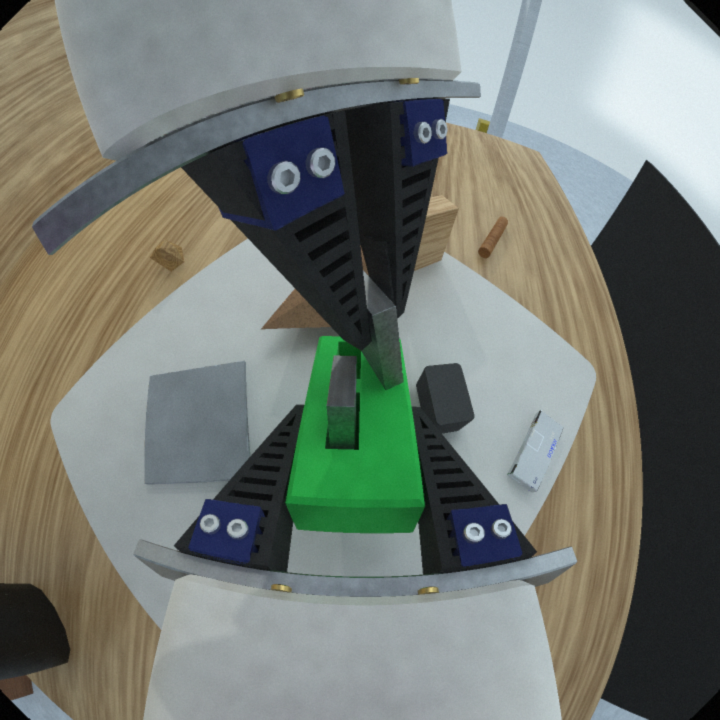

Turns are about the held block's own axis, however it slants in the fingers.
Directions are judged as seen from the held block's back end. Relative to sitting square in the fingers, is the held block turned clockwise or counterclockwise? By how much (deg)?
clockwise, 23 degrees
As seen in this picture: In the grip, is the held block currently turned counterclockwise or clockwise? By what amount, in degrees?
clockwise, 23 degrees
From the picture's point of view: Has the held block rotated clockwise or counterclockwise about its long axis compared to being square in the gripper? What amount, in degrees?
clockwise, 23 degrees
